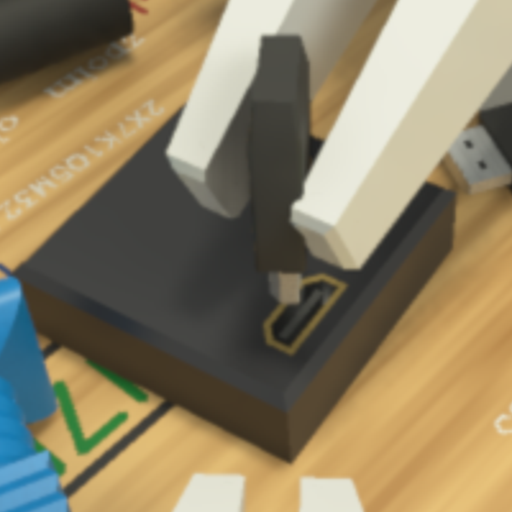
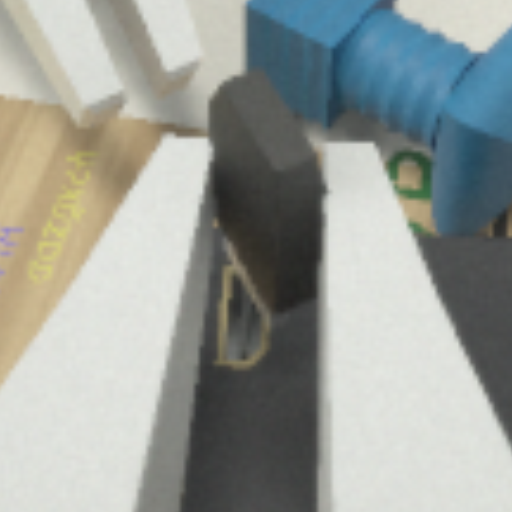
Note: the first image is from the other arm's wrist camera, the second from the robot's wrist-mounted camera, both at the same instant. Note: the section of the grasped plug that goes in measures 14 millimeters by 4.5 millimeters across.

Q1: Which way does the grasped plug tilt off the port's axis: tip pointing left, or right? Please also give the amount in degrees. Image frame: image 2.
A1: left, 0.9 degrees
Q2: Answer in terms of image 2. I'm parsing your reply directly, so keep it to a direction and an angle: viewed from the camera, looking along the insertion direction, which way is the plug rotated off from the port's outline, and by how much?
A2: counterclockwise 29.6°
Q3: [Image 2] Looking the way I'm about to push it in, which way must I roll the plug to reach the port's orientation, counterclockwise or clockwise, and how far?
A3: Clockwise, 29.6°.
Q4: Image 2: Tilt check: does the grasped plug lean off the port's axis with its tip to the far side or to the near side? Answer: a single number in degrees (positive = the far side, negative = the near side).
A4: 3.3
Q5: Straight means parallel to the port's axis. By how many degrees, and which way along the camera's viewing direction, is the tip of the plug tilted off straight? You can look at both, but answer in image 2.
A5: 3.3° away from the camera
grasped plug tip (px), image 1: (286, 271)
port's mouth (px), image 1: (301, 310)
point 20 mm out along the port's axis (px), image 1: (295, 223)
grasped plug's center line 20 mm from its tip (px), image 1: (282, 172)
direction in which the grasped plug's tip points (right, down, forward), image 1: [0.02, 0.69, 0.73]
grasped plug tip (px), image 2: (261, 284)
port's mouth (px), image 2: (245, 314)
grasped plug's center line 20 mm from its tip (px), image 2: (264, 204)
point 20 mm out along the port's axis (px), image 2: (245, 233)
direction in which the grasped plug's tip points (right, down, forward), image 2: [-0.05, 0.70, 0.71]
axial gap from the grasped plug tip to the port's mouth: 8.1 mm
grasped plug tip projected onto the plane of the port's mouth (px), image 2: (260, 315)
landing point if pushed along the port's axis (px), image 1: (289, 305)
